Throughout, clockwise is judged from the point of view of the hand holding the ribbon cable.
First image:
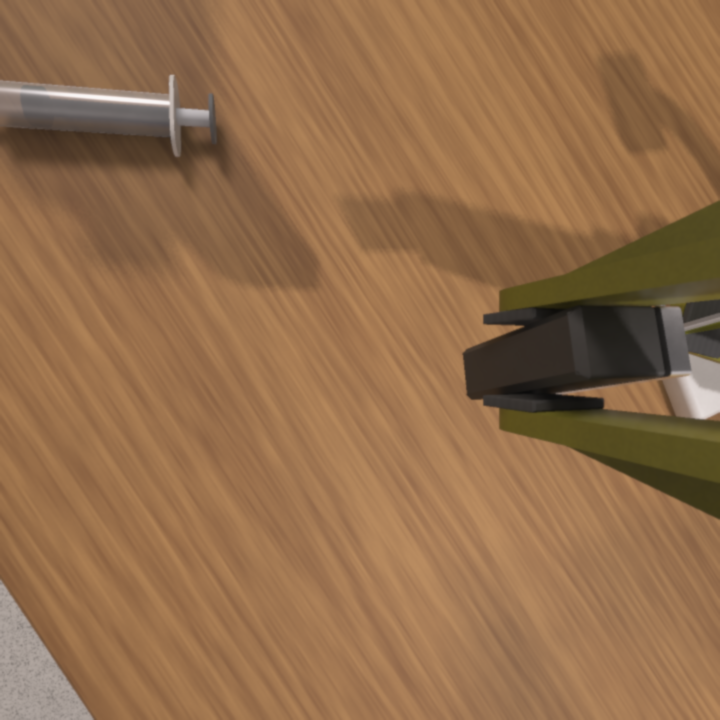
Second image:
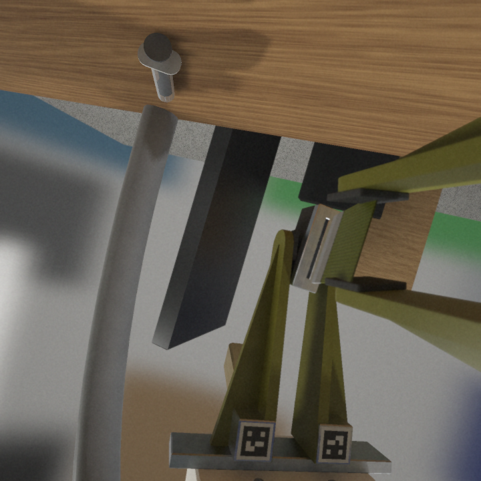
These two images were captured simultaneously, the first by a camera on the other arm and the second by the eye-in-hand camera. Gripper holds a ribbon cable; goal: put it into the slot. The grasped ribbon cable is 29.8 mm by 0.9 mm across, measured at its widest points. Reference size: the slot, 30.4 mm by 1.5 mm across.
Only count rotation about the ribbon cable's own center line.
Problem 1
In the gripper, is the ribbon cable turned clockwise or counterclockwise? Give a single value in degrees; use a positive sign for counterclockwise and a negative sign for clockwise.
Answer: -21

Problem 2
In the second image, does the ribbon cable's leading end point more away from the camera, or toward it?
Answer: Away
